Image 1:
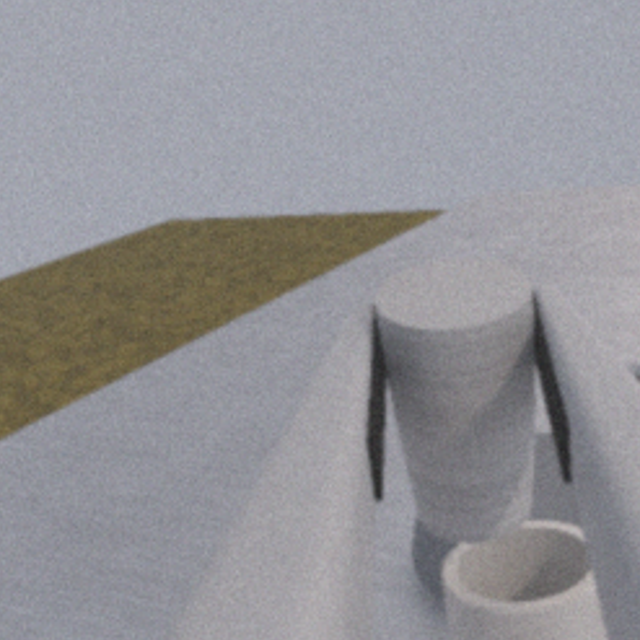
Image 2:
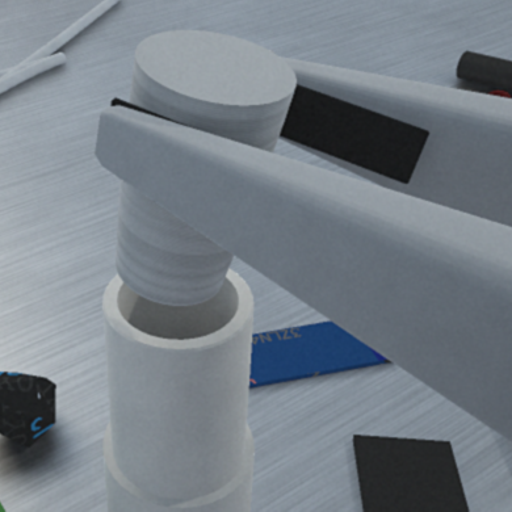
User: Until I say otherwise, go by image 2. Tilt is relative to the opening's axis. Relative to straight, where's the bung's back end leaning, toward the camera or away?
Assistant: It's leaning toward the camera.
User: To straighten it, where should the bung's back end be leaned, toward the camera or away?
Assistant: It should be leaned away from the camera.
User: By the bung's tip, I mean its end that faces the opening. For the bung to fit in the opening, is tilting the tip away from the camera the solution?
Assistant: No
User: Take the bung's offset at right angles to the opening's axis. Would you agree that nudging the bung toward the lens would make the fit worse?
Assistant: Yes
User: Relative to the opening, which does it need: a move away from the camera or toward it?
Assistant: away
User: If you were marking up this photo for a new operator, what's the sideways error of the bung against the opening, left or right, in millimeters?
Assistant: Left, 1.5 mm
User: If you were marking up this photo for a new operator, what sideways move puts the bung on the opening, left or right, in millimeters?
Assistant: Right, 1.5 mm
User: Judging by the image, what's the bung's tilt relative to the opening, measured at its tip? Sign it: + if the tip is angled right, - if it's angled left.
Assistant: -10°
